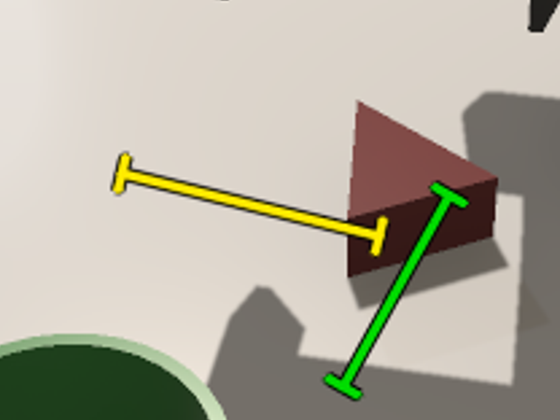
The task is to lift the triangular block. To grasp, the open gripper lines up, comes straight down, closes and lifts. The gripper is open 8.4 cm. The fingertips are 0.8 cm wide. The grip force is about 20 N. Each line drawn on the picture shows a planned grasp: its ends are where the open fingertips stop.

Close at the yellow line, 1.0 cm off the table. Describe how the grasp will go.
A finger hits the triangular block on the way in.
